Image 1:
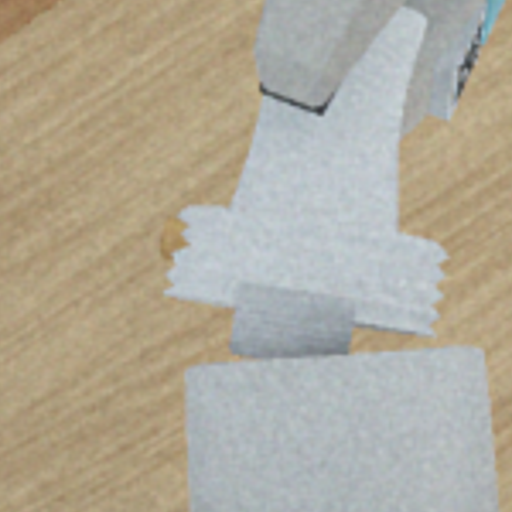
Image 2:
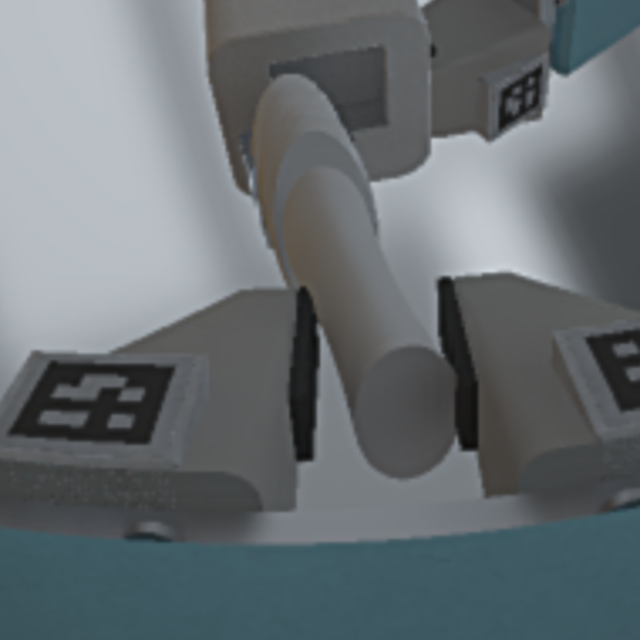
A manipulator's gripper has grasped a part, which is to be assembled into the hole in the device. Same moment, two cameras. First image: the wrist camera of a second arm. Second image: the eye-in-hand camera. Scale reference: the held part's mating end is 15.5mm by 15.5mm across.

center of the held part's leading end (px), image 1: [290, 364]
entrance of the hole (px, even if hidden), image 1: [362, 372]
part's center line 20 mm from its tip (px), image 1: [313, 223]
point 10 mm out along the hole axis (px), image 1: [357, 297]
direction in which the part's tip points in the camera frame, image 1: [-0.16, 0.96, -0.24]
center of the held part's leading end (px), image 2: [295, 161]
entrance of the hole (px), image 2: [331, 97]
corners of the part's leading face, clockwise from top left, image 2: [240, 133], [335, 110], [346, 185], [257, 209]
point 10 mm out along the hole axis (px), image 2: [342, 145]
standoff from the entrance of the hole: 2.7 mm
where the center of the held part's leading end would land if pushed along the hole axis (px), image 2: [293, 148]
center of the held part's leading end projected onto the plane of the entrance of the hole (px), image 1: [291, 383]

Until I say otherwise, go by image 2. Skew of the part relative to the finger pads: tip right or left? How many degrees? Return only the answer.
15 degrees left

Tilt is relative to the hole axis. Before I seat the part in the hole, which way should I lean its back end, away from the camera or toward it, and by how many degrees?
Away from the camera, by 12 degrees.

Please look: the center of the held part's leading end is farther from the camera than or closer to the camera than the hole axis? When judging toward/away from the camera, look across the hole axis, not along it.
farther

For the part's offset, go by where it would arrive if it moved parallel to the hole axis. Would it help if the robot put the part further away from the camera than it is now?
No

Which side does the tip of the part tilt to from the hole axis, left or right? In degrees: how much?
8 degrees left

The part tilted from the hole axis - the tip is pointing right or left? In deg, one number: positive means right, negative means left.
-8

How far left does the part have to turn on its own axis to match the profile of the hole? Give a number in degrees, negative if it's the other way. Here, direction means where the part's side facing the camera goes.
0
